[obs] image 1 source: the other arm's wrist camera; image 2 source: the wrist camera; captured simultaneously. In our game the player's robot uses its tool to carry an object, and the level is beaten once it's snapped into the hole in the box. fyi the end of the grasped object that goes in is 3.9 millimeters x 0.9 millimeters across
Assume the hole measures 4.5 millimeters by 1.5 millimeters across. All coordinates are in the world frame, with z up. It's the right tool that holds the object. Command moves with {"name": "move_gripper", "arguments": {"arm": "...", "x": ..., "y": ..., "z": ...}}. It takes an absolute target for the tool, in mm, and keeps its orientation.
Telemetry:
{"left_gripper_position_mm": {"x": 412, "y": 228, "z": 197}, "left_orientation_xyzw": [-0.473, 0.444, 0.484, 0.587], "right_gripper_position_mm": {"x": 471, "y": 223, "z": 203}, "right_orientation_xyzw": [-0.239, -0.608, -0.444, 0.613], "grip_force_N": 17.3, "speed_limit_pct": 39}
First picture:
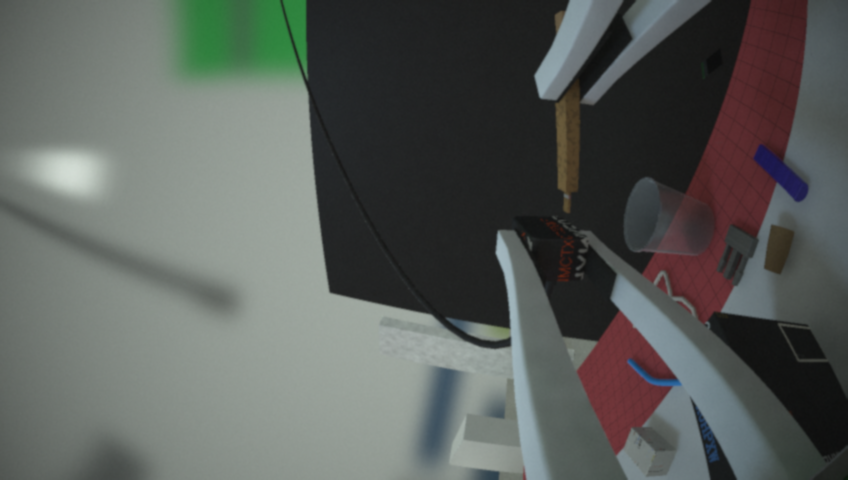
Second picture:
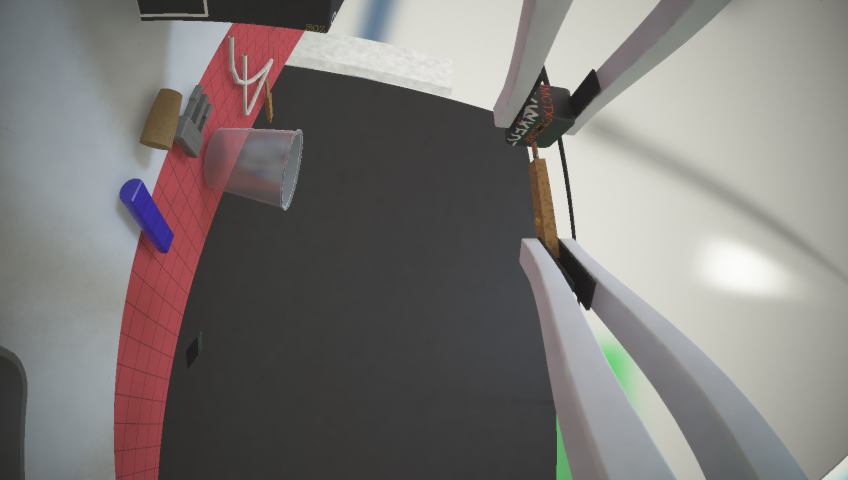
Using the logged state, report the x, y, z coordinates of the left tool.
{"x": 412, "y": 228, "z": 197}

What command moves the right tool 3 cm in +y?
{"name": "move_gripper", "arguments": {"arm": "right", "x": 471, "y": 253, "z": 203}}
